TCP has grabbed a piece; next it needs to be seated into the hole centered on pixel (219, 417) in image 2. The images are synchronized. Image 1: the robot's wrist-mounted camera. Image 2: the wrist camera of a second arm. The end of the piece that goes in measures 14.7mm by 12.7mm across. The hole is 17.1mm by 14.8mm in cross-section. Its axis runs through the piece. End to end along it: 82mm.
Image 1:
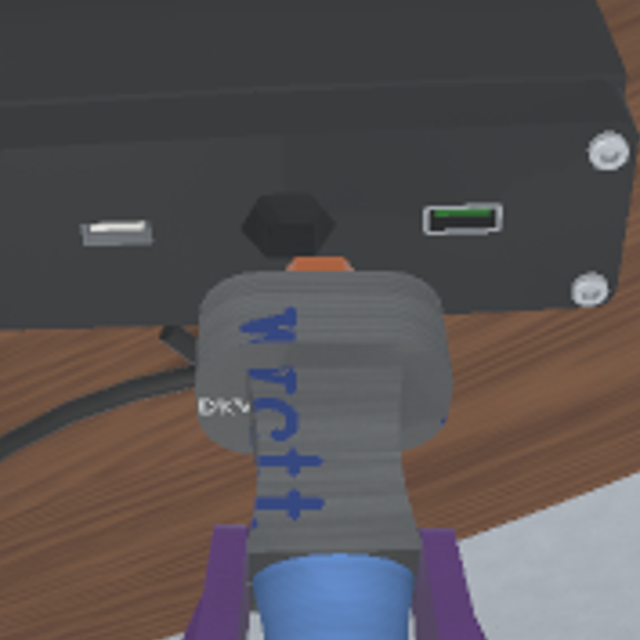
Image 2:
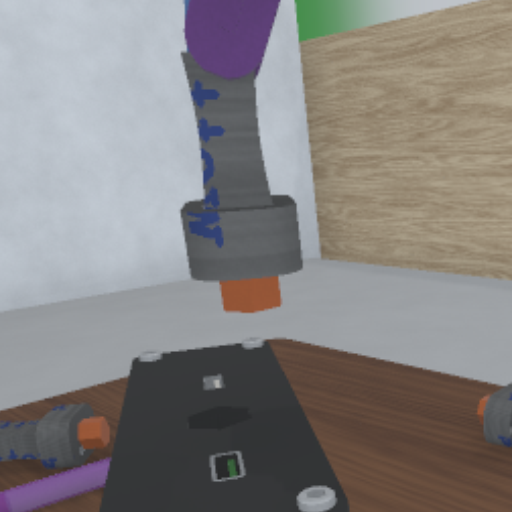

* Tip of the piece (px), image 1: (318, 286)
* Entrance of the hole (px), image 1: (288, 226)
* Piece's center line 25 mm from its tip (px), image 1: (324, 412)
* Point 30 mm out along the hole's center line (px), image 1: (285, 350)
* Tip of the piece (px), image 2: (252, 305)
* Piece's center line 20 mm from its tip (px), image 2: (240, 217)
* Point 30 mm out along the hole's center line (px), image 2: (200, 296)
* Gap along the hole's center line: 28 mm
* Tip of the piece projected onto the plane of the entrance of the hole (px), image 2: (268, 417)
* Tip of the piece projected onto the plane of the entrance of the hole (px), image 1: (317, 175)

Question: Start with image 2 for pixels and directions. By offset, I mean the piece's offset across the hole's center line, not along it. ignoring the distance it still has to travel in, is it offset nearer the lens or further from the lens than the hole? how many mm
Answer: nearer the lens, 5 mm

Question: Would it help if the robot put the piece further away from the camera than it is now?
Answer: Yes

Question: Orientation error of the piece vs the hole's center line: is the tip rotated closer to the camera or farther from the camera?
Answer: Farther

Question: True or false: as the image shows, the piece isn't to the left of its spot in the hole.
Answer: True

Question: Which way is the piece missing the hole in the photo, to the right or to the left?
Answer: It's missing it to the right.

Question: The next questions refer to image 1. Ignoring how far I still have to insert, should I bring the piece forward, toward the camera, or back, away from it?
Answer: I should bring it back.

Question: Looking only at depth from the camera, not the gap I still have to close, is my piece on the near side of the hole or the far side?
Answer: It's on the near side.
